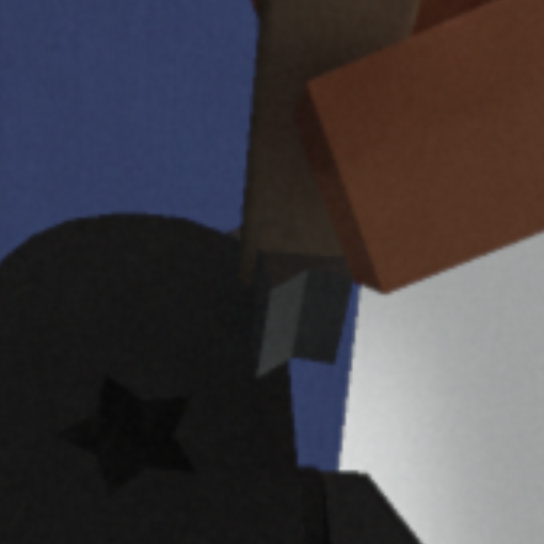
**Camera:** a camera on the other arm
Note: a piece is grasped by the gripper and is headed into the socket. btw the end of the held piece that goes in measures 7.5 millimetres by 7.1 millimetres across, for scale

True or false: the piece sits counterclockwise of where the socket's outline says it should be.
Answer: False.
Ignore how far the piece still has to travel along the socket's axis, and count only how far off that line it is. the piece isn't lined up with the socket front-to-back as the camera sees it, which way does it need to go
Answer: forward, toward the camera
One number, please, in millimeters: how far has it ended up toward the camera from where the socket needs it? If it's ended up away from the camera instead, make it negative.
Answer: -5.6 mm
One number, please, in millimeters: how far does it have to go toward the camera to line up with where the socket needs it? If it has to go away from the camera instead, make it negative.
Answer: +5.6 mm
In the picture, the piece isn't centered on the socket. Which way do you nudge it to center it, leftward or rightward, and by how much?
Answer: Leftward, 8.2 mm
